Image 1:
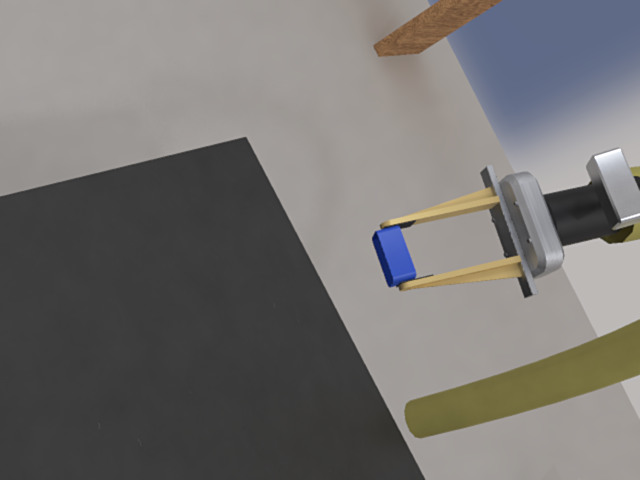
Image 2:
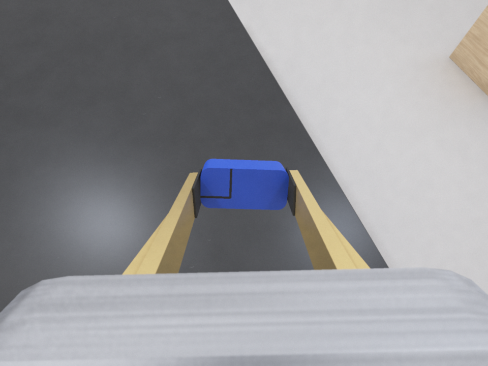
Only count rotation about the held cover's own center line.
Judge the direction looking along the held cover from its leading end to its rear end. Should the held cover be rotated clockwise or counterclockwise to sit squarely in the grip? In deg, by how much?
4° clockwise

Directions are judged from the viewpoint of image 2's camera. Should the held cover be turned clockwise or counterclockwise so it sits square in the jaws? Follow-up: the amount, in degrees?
4° counterclockwise

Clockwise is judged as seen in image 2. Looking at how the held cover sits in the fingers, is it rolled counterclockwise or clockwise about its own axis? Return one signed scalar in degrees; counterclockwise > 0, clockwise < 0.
-4
